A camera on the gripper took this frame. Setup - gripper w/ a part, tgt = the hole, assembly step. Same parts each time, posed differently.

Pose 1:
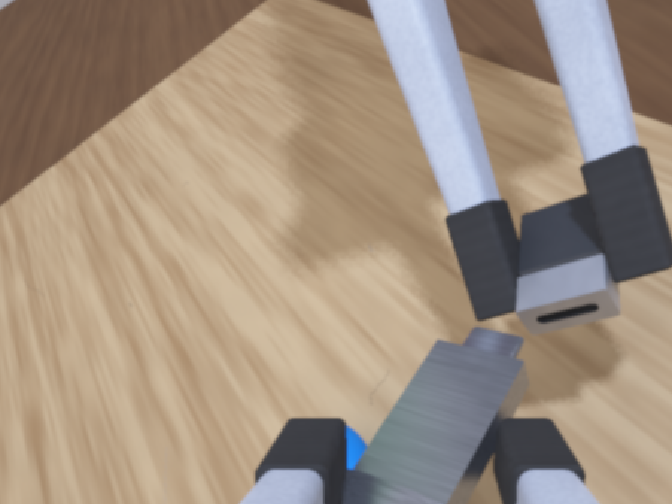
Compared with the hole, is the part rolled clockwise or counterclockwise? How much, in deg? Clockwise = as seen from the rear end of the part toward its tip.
clockwise, 15°
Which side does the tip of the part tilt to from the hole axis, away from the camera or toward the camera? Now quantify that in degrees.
away, 4°
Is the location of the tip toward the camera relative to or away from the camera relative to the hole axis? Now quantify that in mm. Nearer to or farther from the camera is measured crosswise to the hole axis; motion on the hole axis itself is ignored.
away, 3.7 mm
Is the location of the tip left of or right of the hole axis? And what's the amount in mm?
left, 11.3 mm
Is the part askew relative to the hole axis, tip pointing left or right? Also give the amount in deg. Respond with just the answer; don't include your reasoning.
right, 21°
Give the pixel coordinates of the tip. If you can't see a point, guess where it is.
[498, 334]
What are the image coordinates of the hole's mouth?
[567, 313]
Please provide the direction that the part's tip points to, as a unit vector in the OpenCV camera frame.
[0.48, -0.72, 0.51]
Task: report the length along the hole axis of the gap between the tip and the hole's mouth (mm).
2.1 mm

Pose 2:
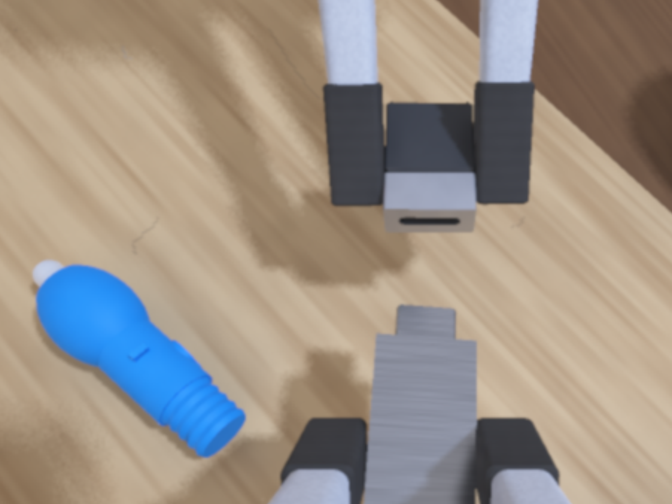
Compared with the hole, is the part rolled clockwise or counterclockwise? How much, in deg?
clockwise, 5°
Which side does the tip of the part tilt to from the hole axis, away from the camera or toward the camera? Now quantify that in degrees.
0°
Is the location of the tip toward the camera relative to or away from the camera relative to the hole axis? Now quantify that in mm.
away, 1.3 mm
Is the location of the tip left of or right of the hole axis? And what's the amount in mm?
left, 0.5 mm
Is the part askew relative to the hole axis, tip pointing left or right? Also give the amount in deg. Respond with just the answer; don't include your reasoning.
right, 2°
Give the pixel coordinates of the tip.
[426, 308]
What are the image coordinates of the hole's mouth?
[429, 221]
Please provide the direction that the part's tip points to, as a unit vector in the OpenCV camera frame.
[0.04, -0.93, 0.37]
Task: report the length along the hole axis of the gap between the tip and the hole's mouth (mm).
16.2 mm

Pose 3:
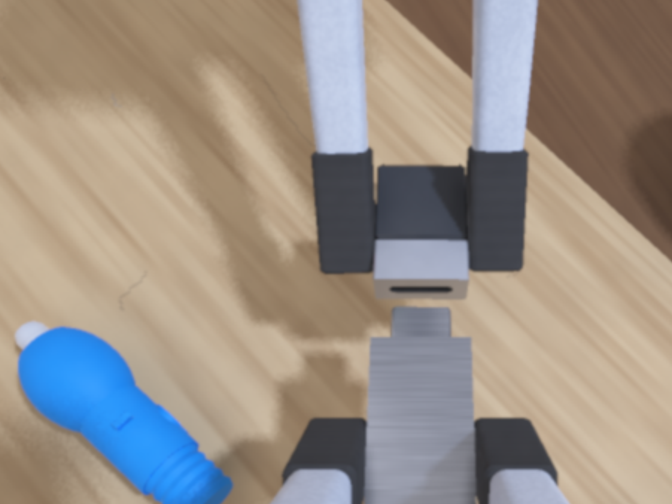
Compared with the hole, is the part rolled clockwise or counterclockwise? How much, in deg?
0°
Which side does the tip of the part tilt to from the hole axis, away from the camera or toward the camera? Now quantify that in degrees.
0°
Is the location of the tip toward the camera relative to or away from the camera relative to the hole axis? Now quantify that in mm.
0.0 mm
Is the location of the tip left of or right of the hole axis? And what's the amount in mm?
0.0 mm
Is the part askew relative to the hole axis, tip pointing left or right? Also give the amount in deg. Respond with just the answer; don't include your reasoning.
0°
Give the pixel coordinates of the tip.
[421, 308]
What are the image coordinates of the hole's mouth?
[421, 289]
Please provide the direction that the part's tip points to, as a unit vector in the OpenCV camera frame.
[0.00, -0.92, 0.39]
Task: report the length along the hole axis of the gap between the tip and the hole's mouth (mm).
3.7 mm

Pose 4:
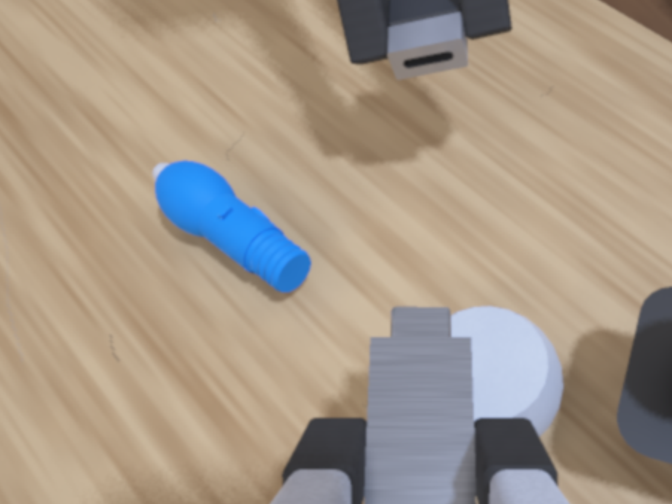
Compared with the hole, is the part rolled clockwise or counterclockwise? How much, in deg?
clockwise, 15°
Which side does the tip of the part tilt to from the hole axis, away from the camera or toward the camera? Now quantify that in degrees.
0°
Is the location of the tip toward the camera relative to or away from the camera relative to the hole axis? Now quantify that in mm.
toward, 3.5 mm
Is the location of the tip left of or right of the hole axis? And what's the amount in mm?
left, 1.1 mm
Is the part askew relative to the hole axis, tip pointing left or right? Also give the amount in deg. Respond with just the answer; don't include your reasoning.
0°
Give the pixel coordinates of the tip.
[421, 308]
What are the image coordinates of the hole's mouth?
[428, 59]
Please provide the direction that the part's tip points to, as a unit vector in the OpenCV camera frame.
[0.00, -0.92, 0.39]
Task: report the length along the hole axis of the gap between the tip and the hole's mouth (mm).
59.8 mm

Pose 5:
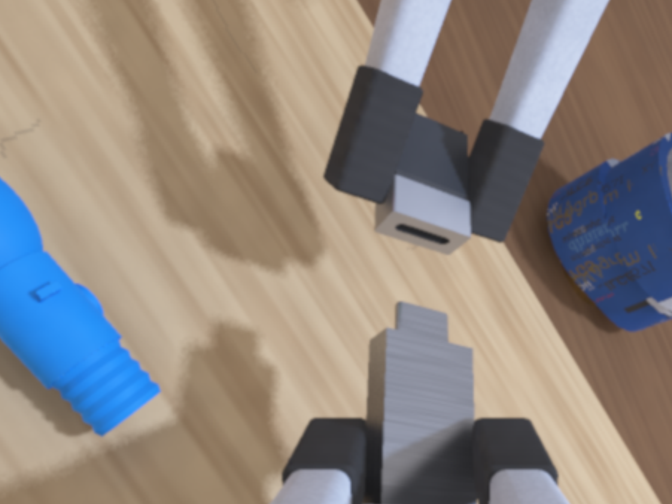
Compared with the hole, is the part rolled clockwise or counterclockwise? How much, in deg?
0°
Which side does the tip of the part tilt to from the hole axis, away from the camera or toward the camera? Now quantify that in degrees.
0°
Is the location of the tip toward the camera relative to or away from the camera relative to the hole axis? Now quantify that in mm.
away, 0.2 mm
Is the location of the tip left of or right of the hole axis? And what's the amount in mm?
left, 0.1 mm
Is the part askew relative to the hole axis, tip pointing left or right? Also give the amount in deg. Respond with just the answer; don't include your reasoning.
0°
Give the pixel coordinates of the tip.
[422, 309]
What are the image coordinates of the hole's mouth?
[422, 234]
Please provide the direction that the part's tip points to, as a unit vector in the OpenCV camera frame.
[0.00, -0.92, 0.39]
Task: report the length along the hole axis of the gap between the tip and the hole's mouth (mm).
14.5 mm

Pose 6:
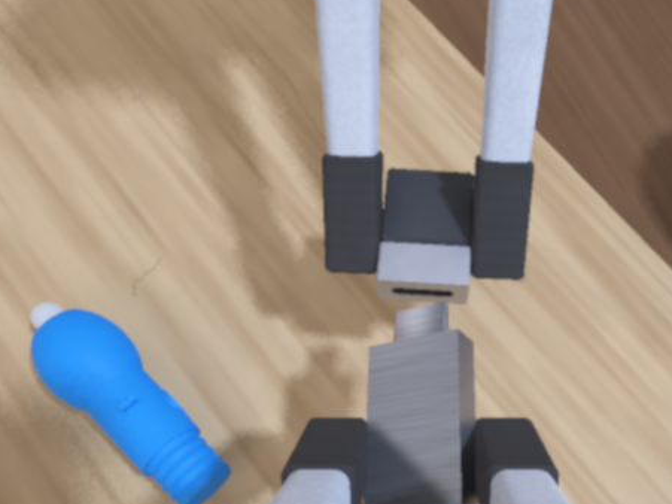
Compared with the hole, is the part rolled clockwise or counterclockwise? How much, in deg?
counterclockwise, 28°
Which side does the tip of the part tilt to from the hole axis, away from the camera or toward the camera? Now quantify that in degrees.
0°
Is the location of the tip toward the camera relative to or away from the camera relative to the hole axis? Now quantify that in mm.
toward, 2.4 mm
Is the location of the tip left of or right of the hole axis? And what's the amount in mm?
left, 0.1 mm
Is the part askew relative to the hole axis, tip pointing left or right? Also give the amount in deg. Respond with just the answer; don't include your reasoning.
left, 3°
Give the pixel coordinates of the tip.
[420, 308]
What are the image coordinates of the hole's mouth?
[422, 292]
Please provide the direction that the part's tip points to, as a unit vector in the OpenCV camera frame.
[0.00, -0.92, 0.39]
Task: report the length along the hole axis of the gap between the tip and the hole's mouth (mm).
4.3 mm

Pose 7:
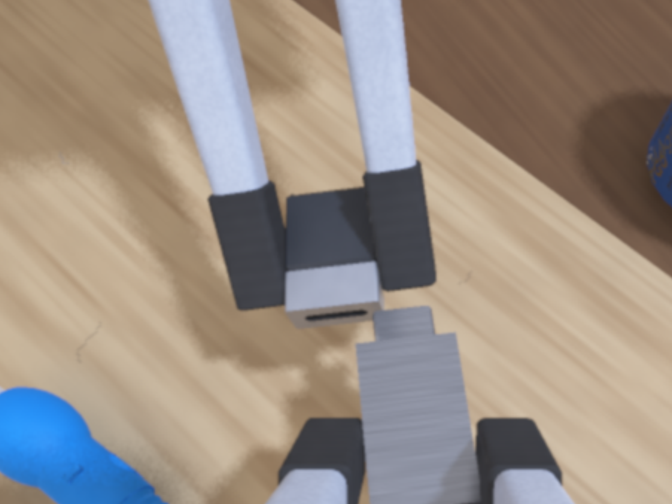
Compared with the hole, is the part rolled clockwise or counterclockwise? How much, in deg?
clockwise, 6°
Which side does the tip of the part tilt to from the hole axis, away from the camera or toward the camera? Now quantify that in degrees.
away, 1°
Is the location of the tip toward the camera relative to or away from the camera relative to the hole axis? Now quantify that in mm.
toward, 2.5 mm
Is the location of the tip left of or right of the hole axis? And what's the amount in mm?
right, 11.1 mm
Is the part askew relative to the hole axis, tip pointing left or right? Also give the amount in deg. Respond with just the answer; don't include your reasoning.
left, 3°
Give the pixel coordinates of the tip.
[401, 310]
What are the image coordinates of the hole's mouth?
[336, 315]
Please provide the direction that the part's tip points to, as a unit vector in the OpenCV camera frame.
[-0.13, -0.91, 0.39]
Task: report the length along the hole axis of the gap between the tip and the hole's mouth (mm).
0.7 mm

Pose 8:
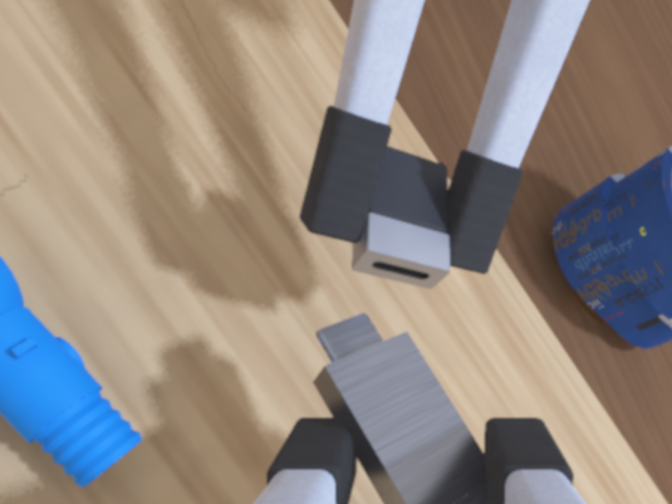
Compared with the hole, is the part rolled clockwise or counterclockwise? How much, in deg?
0°
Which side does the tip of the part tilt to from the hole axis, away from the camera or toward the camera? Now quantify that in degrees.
toward, 7°
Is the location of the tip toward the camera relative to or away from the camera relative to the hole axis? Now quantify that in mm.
toward, 3.2 mm
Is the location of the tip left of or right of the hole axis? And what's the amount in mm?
left, 9.8 mm
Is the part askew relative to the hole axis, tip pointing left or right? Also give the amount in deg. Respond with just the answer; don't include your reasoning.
left, 32°
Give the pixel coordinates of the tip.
[340, 323]
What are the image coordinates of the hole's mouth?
[401, 270]
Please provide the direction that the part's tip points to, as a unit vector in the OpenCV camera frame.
[-0.53, -0.83, 0.20]
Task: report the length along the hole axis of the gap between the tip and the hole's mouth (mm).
11.9 mm
